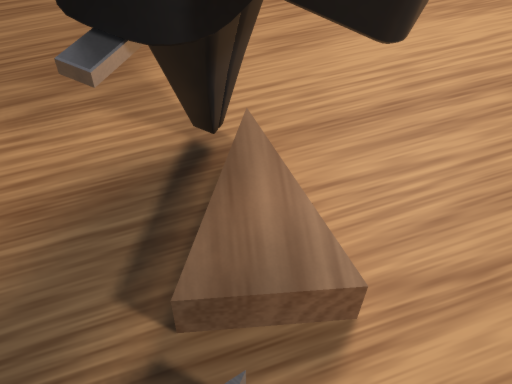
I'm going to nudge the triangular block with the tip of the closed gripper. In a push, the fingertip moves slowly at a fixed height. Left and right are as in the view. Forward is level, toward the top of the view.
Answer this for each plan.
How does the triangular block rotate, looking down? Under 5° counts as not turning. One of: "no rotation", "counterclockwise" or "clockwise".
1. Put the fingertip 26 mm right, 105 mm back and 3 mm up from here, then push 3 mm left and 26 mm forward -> no rotation
